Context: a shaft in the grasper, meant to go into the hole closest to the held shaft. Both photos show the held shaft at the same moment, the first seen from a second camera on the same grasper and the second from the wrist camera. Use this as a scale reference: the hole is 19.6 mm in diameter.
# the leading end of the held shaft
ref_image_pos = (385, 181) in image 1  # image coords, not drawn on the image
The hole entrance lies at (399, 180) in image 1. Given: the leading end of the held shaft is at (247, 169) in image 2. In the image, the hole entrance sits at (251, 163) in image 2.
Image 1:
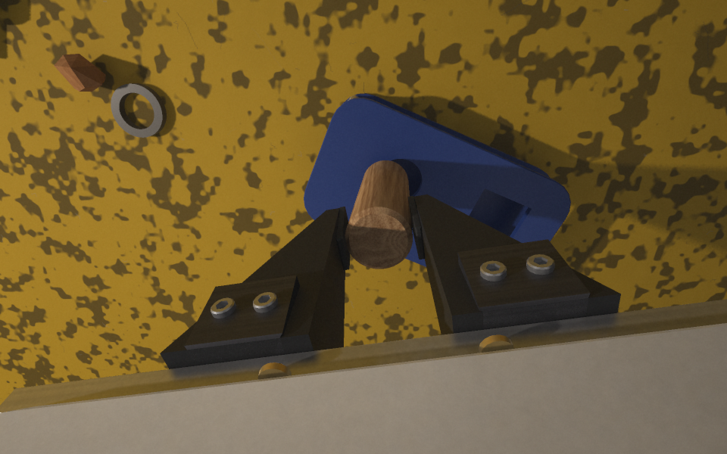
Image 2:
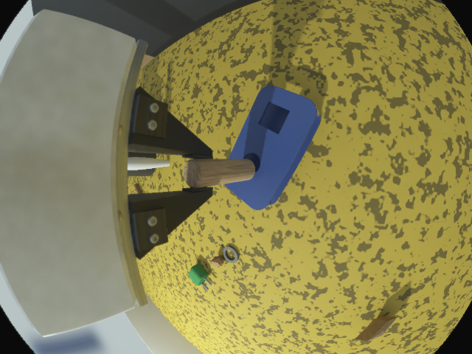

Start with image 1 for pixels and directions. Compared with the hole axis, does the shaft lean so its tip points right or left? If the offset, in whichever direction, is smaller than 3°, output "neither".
neither
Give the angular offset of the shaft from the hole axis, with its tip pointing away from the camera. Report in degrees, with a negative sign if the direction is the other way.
1.7
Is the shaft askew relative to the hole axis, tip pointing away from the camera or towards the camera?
away
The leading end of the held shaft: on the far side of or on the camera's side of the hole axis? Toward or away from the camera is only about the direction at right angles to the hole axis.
camera's side
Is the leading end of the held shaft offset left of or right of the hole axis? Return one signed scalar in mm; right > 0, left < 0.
-6.0
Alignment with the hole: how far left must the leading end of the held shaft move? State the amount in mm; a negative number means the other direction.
-6.0
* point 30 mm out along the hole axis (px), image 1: (401, 204)
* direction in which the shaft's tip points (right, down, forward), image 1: [0.08, -0.37, 0.93]
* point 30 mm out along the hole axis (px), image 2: (230, 163)
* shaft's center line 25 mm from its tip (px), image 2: (229, 170)
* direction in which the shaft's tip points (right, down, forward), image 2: [0.64, -0.06, 0.77]
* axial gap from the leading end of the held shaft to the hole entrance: 4.4 mm
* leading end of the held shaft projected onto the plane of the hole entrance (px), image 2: (249, 169)
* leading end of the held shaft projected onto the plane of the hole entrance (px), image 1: (385, 178)
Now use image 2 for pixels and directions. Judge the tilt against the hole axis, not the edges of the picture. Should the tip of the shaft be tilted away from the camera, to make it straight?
Yes
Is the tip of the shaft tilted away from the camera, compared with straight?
No
